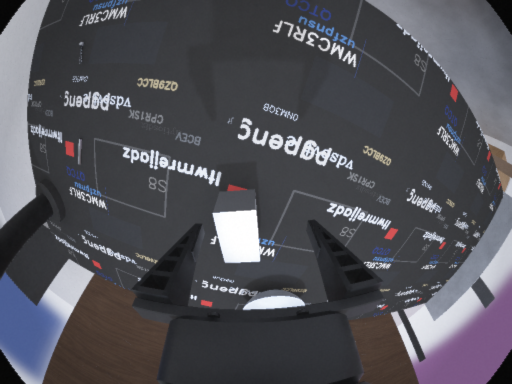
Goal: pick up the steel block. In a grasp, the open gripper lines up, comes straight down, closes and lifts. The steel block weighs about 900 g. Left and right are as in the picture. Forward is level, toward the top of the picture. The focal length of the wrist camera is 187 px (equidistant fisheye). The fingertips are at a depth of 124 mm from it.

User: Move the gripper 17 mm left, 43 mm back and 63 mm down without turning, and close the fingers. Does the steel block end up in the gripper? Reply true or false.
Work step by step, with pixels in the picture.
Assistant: Open fingertips: (206, 223) and (271, 222)
Their height above the table: 22 mm
Way in: clear.
The fingers overlap it by 21 mm from their tips.
Width at the pads: 39 mm
Once gripped, the pads press on it head-on.
Weight: about 900 g
Center of mass: (239, 227), 5 mm horizontally from the middle of where it's gripped
The pads can hold that.
Answer: true

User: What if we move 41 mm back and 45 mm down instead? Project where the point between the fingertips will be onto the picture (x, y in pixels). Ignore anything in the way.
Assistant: (254, 232)

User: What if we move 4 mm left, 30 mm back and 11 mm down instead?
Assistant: (250, 248)
